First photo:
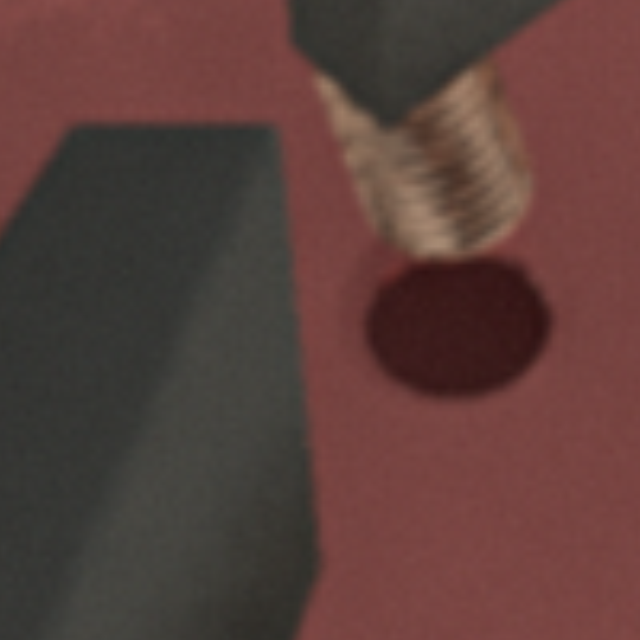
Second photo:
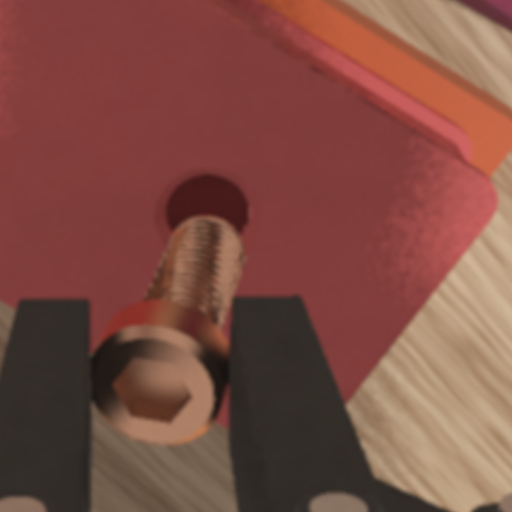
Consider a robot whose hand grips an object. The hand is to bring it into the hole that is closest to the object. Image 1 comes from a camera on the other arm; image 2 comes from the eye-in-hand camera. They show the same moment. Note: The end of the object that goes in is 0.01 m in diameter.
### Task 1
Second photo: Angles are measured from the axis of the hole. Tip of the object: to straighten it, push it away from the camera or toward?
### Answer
Away
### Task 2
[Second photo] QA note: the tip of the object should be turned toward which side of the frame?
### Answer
Left
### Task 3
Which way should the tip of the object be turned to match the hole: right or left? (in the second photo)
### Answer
Left
